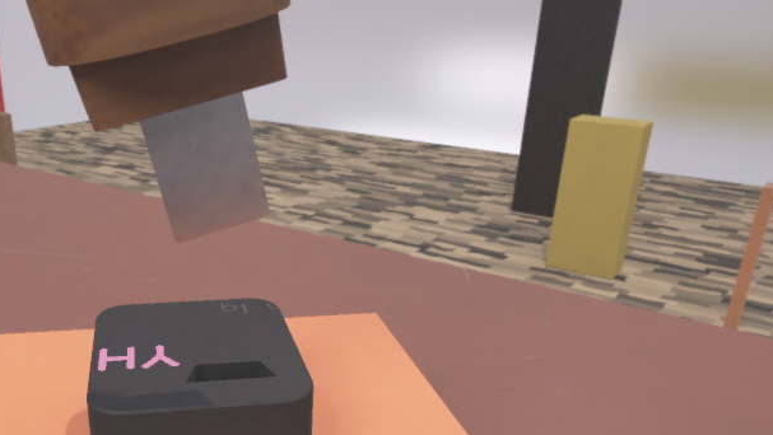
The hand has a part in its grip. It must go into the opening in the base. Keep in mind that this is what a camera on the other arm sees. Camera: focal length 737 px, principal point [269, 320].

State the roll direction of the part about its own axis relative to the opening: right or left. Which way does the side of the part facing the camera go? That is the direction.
Right
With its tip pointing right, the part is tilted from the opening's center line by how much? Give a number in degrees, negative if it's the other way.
13
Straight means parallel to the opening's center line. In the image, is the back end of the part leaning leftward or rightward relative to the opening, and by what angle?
Leftward, 13°
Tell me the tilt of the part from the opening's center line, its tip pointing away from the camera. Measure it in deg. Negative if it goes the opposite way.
4
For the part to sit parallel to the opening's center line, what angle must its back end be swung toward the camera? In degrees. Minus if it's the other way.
-4
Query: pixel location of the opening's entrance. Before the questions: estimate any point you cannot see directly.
[229, 371]
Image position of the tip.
[219, 224]
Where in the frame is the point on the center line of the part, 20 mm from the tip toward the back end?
[188, 106]
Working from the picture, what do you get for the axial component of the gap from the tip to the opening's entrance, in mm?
28.5
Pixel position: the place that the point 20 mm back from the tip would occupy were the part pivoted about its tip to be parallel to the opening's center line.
[217, 102]
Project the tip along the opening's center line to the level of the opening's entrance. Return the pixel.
[222, 373]
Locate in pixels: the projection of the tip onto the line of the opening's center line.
[227, 223]
